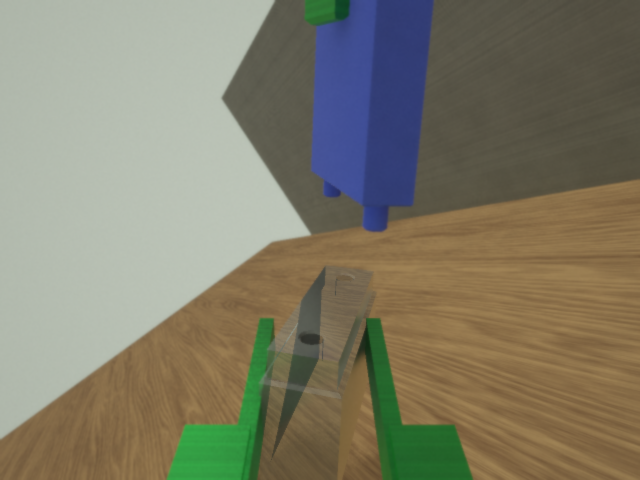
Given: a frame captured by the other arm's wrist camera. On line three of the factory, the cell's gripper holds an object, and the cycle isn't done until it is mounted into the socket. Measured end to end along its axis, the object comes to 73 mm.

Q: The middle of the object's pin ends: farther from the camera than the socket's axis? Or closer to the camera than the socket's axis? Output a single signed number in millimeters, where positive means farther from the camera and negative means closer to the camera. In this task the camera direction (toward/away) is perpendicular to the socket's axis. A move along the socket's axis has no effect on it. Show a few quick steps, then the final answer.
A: Tip at (349, 210), socket at (330, 302)
Gap along the axis ≈ 28.4 mm
Pushed straight in, it lands at (344, 305)
Its miss has a component of 2.3 px closer to the camera
Scale that way ≈ 1.51 px/mm
Offset = 2.3 / 1.51 = 1.5 mm
Answer: -1.5

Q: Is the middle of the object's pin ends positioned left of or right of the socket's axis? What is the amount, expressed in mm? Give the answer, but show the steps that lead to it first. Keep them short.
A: Tip at (349, 210), socket at (330, 302)
Gap along the axis ≈ 28.4 mm
Pushed straight in, it lands at (344, 305)
Its miss has a component of 13.9 px right
Scale that way ≈ 3.45 px/mm
Offset = 13.9 / 3.45 = 4.0 mm
Answer: 4.0 mm right

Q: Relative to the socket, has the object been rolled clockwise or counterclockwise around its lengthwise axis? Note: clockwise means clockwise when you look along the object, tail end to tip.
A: counterclockwise

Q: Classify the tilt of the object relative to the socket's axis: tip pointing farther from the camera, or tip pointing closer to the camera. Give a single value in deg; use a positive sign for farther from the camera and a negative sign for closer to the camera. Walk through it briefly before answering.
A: If it were straight, the object would be seen about 76° from end-on
It's seen about 78° from end-on
Its tail end leans 78 - 76 = 2° farther from the camera, so its tip points closer to the camera
Answer: -2

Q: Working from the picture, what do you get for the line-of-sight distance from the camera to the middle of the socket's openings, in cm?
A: 13.2 cm

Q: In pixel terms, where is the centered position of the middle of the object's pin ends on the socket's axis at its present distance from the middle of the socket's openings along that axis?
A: (334, 208)
